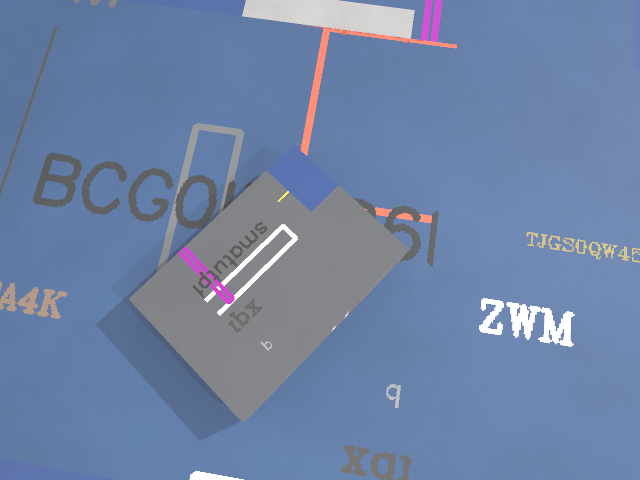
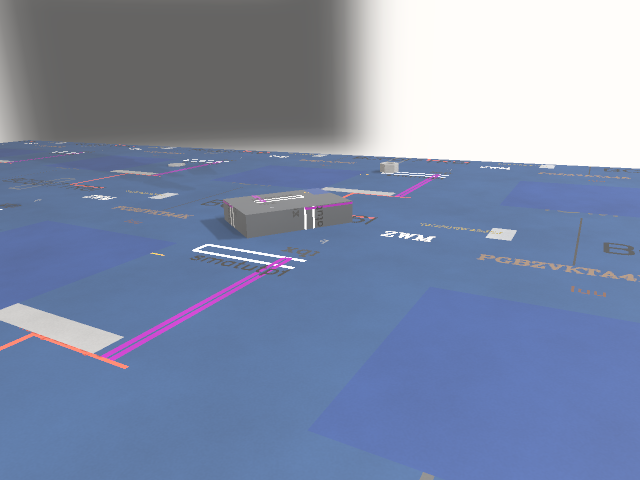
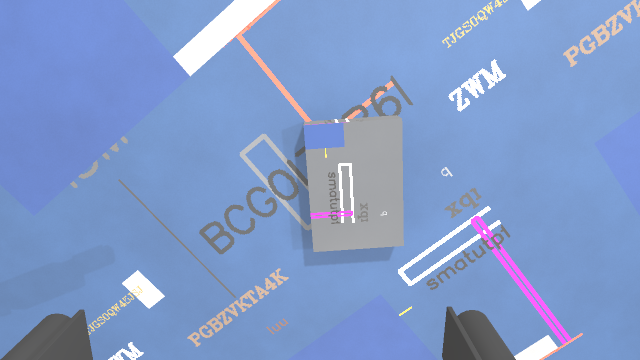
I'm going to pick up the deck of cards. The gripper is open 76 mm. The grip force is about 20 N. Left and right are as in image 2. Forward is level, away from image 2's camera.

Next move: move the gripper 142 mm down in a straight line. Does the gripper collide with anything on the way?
No.
